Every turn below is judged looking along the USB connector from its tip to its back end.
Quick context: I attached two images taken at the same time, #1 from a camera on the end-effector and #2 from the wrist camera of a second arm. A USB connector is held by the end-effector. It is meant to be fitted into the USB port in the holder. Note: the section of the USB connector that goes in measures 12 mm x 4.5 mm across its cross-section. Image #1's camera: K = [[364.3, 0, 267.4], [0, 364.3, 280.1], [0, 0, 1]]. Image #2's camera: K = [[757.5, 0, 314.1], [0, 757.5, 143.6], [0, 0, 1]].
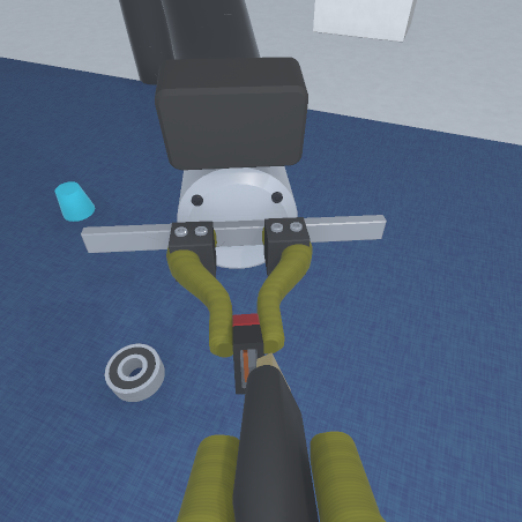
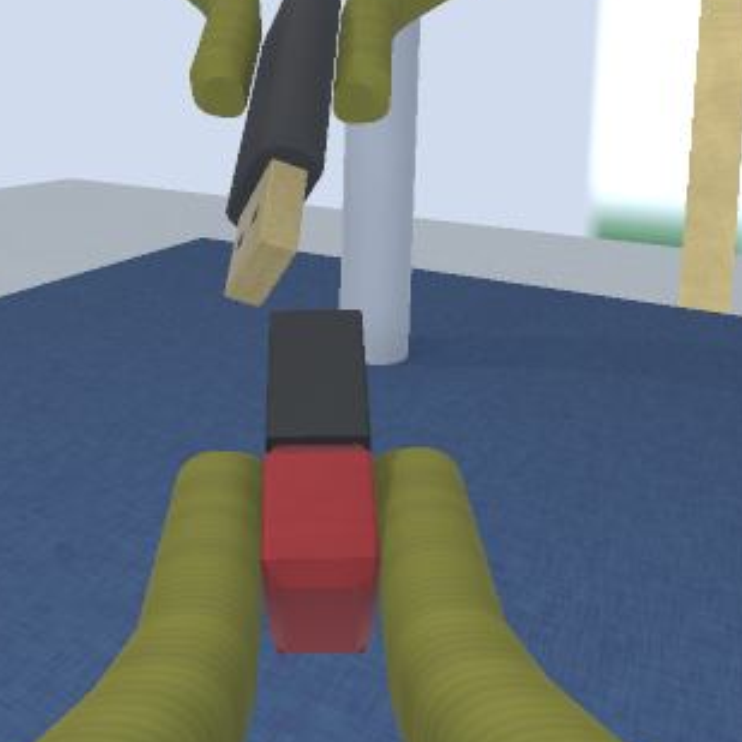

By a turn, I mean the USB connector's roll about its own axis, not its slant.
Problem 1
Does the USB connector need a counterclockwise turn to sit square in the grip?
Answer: yes
